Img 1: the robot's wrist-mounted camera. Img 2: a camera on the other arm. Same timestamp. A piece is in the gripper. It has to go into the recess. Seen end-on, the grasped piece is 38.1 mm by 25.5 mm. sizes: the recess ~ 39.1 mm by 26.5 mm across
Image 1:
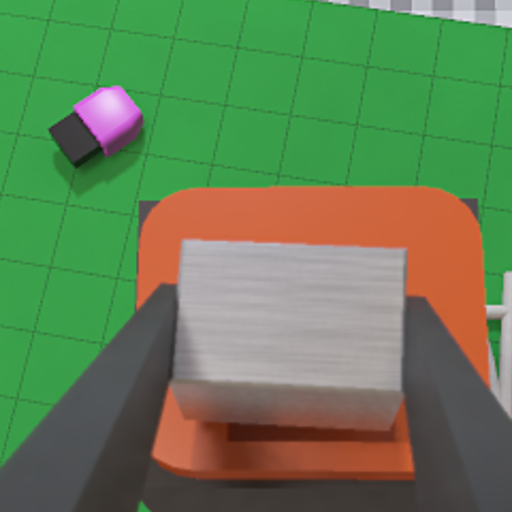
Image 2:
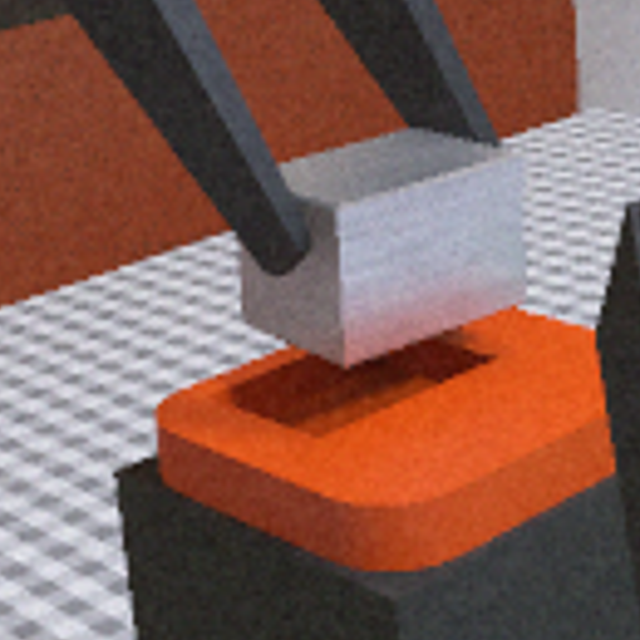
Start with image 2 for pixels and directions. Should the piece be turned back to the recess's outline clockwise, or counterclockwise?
counterclockwise
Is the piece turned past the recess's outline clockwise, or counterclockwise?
clockwise
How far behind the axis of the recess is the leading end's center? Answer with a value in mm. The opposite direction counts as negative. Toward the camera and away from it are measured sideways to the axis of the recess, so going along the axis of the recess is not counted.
4.6
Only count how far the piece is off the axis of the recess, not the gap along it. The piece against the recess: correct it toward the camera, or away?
toward the camera
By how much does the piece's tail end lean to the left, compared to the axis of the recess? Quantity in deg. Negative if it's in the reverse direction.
-2
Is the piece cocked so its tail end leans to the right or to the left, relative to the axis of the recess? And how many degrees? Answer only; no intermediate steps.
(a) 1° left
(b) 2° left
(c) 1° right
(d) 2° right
d
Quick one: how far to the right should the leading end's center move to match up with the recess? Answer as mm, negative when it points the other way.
-6.0
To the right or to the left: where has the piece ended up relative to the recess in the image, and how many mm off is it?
To the right, 6.0 mm
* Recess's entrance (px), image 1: (326, 376)
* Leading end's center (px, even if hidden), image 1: (289, 361)
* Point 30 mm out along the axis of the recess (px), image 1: (336, 328)
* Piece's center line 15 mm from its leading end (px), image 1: (289, 335)
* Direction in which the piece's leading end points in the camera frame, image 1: [0.06, 0.28, 0.96]
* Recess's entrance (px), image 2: (352, 377)
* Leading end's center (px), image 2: (385, 316)
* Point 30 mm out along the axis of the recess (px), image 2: (337, 198)
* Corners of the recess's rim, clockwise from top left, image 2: (206, 396), (382, 323), (497, 358), (318, 438)
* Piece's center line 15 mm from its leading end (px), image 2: (381, 227)
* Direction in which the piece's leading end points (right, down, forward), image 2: [0.07, 0.95, 0.30]
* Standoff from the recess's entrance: 8.2 mm
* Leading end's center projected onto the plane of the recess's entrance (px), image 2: (389, 363)
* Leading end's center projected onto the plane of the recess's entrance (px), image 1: (288, 372)
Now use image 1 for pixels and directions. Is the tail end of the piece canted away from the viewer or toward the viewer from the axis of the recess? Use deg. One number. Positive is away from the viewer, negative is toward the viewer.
1
